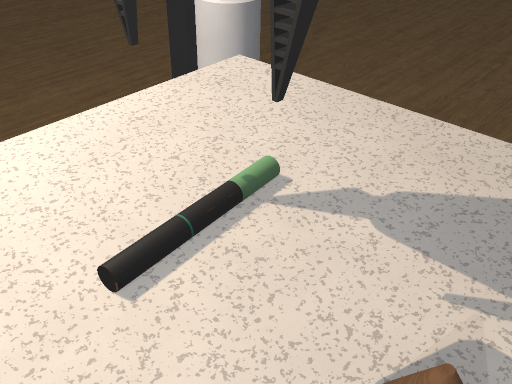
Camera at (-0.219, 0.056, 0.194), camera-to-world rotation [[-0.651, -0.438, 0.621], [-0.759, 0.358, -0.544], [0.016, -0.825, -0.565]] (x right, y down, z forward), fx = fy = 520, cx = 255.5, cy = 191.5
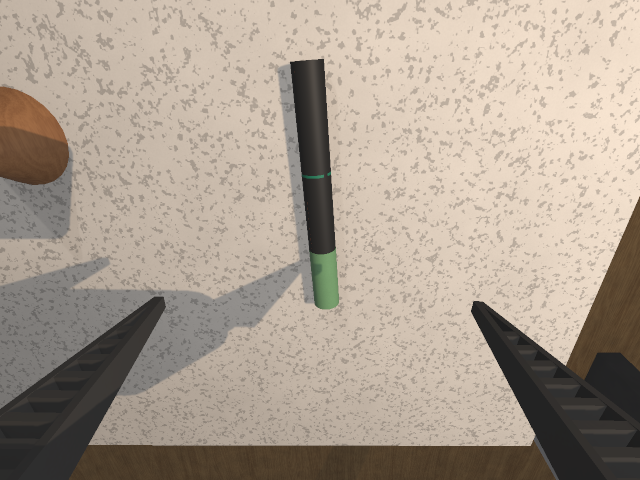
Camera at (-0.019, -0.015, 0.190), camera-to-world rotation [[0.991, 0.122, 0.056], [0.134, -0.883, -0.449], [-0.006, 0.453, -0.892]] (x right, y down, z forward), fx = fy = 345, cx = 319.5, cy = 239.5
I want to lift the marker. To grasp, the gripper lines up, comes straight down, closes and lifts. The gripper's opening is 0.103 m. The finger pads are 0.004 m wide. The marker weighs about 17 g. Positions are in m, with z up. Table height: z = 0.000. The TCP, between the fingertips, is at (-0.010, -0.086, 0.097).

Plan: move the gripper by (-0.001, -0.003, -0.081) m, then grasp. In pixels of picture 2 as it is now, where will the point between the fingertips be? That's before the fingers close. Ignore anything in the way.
(317, 216)

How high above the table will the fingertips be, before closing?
0.016 m

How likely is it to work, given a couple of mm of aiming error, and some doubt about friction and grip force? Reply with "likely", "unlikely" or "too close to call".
unlikely

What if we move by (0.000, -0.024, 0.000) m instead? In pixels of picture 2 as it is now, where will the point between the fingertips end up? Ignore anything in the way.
(309, 356)

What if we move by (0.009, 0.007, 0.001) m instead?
(348, 291)
